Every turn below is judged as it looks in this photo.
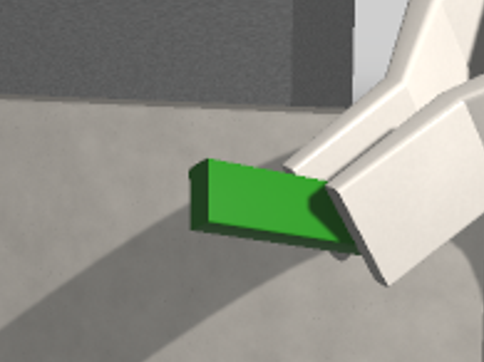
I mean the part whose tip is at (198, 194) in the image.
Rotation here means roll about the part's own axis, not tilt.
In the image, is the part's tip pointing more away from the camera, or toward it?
Toward

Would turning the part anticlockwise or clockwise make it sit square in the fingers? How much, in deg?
31 deg clockwise
